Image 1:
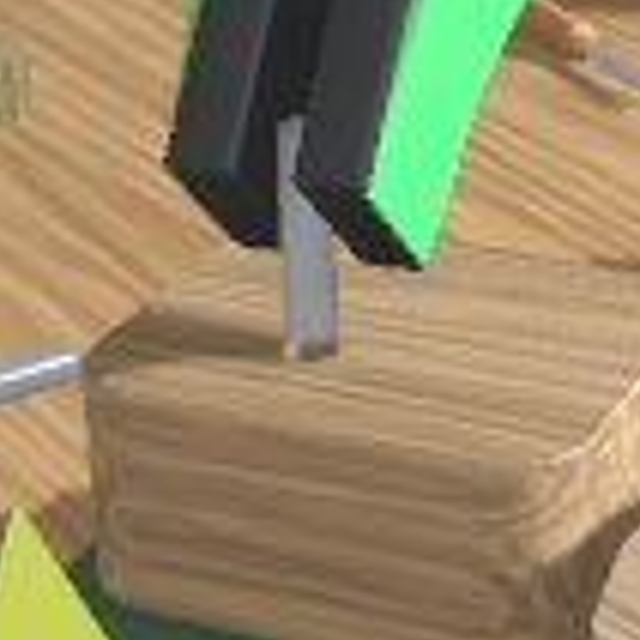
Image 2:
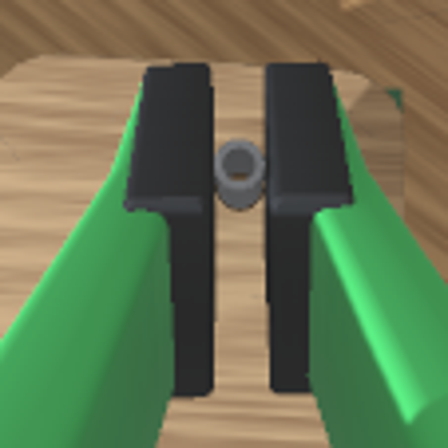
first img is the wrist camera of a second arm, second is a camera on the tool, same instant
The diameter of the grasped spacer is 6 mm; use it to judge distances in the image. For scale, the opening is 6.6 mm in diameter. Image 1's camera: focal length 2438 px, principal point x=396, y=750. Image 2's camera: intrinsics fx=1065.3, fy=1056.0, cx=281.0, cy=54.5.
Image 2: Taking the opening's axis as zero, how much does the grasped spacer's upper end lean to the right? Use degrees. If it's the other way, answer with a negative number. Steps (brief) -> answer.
Bottom at x=239, y=186
20 mm back along its center line: x=239, y=167
If it were straight, that would be at x=238, y=167
The difference has a component of 0.1 px to the right
At about 8.44 px/mm, that's 0.1 / 8.44 = 0.0 mm
Its upper end leans asin(0.0 / 20) = 0° that way
So: 0

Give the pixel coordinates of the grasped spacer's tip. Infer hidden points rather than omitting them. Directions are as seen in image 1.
x=310, y=331

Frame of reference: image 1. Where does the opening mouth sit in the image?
x=310, y=348

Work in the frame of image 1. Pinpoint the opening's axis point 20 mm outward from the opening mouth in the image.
x=306, y=174

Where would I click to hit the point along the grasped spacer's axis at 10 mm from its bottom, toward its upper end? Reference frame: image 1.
x=308, y=245

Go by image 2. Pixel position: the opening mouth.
x=239, y=187

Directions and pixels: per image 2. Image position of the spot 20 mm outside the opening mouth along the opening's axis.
x=239, y=169

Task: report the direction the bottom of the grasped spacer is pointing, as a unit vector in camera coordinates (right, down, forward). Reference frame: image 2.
[-0.03, 0.23, 0.97]

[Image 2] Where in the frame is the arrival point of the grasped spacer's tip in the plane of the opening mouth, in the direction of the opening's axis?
x=239, y=187

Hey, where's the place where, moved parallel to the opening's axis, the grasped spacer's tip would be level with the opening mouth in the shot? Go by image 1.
x=310, y=348
